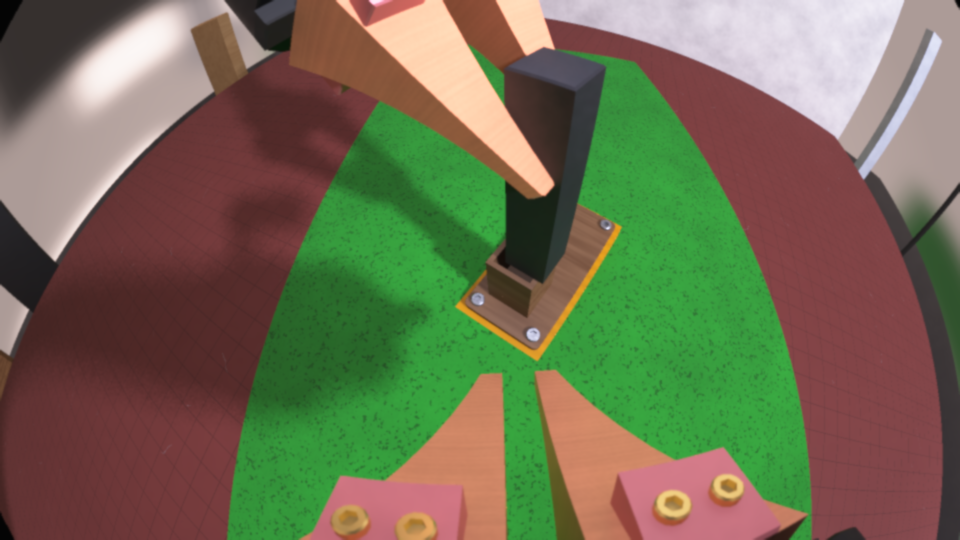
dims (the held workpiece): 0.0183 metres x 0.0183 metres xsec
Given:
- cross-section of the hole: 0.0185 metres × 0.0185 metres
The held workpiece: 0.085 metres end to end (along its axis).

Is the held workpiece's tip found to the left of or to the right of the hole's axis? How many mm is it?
5 mm right

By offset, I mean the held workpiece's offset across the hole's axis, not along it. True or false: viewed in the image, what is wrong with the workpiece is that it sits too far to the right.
True

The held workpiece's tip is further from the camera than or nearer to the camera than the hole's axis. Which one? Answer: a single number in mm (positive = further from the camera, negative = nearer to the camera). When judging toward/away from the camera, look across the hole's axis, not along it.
-1

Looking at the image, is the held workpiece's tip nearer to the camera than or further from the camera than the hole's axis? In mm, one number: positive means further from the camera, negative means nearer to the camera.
-1

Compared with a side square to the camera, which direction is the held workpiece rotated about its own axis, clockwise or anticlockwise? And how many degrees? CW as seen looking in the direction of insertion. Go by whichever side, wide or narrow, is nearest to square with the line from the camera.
25° clockwise

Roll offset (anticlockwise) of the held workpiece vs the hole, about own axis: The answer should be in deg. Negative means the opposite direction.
0
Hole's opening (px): (523, 256)
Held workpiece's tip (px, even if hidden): (535, 258)
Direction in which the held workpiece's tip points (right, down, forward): [0.04, 0.49, 0.87]
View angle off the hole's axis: 33°
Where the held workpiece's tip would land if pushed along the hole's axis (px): (535, 258)
